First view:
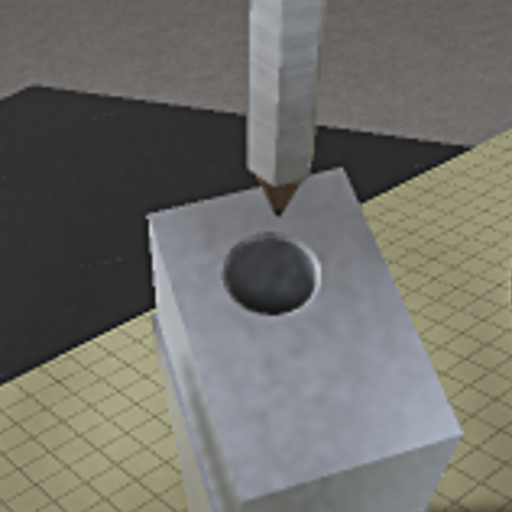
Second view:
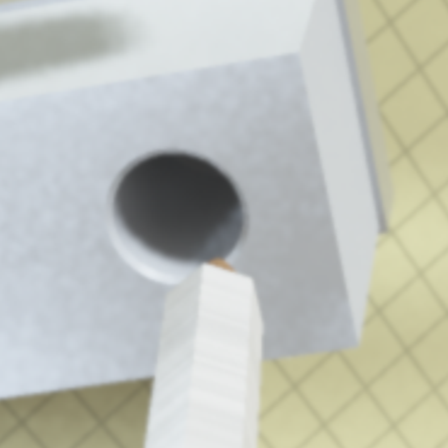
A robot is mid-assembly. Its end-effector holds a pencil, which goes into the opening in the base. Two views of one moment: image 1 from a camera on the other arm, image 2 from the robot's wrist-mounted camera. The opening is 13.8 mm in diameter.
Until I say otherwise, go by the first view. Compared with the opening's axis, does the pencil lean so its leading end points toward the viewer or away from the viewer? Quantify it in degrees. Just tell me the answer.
5 deg toward

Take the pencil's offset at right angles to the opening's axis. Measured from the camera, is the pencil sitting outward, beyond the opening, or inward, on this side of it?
Outward

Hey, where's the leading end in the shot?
[278, 214]

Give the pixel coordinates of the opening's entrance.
[272, 273]

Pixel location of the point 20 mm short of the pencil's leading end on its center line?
[282, 121]

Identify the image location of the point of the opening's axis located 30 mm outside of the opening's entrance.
[281, 155]

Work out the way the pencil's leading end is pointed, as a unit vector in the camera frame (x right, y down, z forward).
[-0.04, 0.61, 0.79]

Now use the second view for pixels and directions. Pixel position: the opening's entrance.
[176, 217]

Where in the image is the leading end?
[219, 261]

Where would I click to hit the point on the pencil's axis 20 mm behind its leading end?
[211, 343]

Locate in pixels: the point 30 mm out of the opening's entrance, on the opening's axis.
[132, 338]

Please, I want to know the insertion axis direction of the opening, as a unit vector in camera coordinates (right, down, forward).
[0.09, -0.53, 0.85]

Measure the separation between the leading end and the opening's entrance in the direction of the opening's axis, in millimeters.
8.2

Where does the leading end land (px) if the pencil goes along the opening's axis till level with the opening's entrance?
[228, 230]

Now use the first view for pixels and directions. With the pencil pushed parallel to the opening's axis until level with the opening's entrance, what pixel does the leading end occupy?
[275, 243]
